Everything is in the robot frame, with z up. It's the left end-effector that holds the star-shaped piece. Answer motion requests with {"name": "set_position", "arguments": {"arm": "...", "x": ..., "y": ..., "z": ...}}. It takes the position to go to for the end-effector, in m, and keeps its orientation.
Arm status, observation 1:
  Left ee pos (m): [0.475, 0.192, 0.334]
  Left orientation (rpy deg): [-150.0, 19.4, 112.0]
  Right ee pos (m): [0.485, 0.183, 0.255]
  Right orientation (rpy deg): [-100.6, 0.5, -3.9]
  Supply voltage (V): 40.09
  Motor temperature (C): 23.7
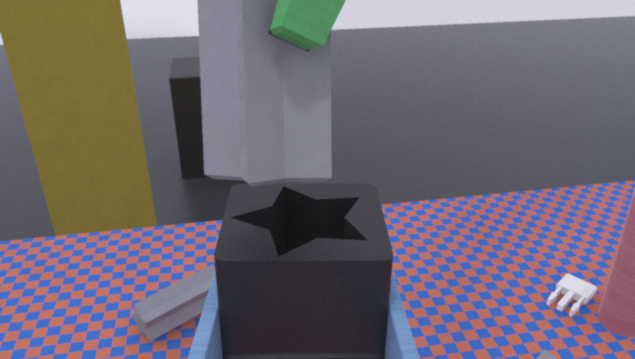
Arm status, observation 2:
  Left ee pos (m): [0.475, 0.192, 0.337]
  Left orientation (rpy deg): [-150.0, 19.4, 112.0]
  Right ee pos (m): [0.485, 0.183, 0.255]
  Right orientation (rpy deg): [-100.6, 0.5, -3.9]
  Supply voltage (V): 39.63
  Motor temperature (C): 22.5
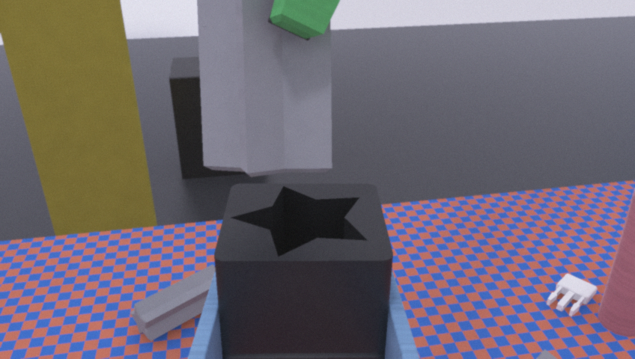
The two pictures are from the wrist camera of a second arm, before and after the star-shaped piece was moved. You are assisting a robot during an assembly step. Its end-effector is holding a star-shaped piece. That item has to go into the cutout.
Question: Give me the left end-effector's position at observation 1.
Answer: [0.475, 0.192, 0.334]
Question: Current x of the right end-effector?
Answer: 0.485 m
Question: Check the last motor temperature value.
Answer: 22.5 C
